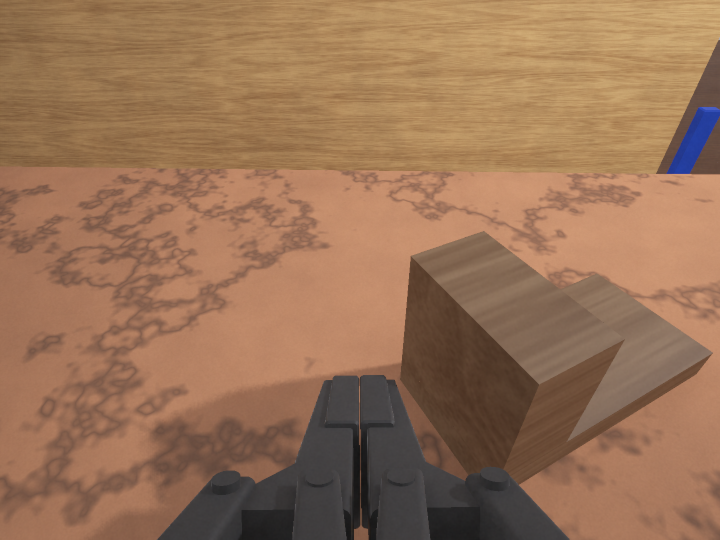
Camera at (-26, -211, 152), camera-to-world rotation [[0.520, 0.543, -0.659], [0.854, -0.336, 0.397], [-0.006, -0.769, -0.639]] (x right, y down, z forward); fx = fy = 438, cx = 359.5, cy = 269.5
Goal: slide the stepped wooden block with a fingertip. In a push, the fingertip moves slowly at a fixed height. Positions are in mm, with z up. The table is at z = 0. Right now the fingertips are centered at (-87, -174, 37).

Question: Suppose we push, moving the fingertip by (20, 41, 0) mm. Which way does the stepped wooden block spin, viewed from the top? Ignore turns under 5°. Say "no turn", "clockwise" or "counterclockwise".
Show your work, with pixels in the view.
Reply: The push goes from (359, 416) to (511, 401).
In the view, it goes mostly right.
The center of mass is at (525, 359). Projected to the push's height, it's at (534, 334).
The push's line passes below the center of mass.
Pushing right, below the center of mass, turns it counterclockwise.
Answer: counterclockwise

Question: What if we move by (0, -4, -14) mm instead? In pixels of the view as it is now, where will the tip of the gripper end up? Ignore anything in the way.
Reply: (349, 447)

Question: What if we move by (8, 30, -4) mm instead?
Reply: (454, 400)

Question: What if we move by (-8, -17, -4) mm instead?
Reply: (295, 430)

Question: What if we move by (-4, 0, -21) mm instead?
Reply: (354, 442)
